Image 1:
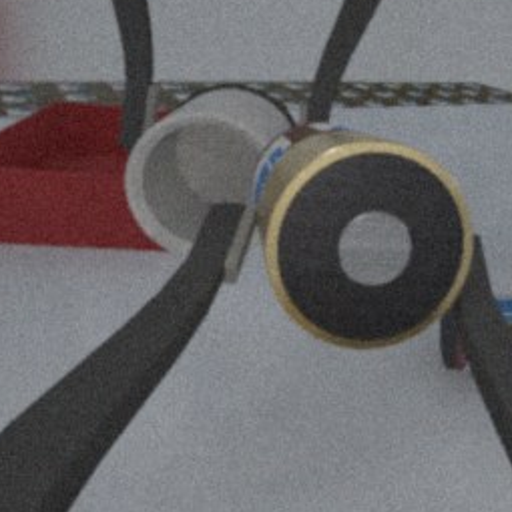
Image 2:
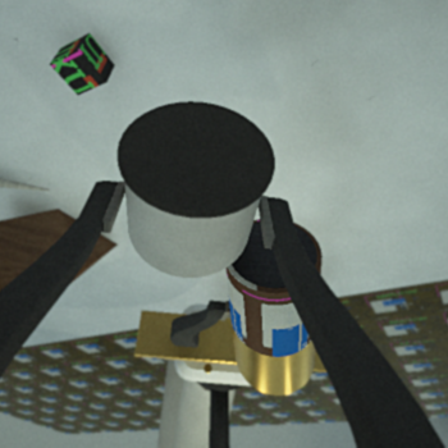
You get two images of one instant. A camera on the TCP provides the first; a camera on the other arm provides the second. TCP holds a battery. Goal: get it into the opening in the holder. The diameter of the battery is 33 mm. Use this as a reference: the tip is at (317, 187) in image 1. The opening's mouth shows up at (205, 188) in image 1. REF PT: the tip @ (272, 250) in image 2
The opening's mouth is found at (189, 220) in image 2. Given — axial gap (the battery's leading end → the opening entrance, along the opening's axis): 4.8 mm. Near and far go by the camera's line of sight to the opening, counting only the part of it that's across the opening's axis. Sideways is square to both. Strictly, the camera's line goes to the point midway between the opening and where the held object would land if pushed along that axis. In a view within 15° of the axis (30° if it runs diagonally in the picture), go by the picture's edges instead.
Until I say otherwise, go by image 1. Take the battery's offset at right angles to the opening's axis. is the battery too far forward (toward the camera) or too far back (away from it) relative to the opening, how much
too far forward, 16.2 mm
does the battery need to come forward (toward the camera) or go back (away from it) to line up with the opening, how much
back, 16.2 mm
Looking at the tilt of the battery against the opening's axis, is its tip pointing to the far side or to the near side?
far side
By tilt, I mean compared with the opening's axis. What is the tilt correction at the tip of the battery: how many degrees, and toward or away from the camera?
15° toward the camera
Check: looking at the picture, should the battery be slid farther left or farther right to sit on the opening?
Farther left
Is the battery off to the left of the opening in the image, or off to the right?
It's off to the right.
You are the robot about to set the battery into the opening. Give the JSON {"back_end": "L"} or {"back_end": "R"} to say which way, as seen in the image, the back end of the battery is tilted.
{"back_end": "R"}
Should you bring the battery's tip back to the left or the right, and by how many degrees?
The right, 7°
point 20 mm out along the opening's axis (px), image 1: (182, 217)
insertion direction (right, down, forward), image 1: [-0.01, -0.27, 0.96]
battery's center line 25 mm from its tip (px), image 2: (273, 298)
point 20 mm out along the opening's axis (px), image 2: (186, 251)
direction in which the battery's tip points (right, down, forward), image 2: [-0.09, -0.86, -0.50]
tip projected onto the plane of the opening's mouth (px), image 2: (275, 243)
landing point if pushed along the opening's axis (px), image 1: (319, 181)
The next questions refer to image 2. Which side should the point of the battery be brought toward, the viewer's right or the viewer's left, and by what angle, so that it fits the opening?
The viewer's right, 14°
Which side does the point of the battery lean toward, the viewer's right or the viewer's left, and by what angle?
The viewer's left, 14°
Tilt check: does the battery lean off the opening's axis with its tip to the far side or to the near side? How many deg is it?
9° to the far side
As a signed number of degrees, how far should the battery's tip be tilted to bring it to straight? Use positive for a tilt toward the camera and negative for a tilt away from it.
+9°
